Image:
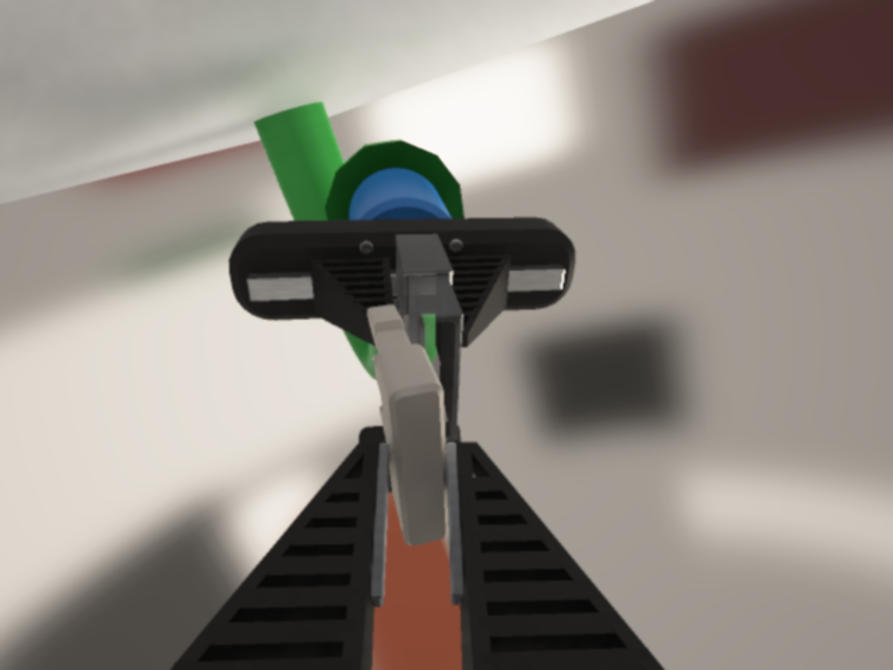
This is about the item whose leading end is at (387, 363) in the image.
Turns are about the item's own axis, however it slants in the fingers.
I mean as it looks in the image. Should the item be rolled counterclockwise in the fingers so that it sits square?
No
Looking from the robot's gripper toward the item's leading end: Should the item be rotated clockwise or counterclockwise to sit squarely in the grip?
Clockwise
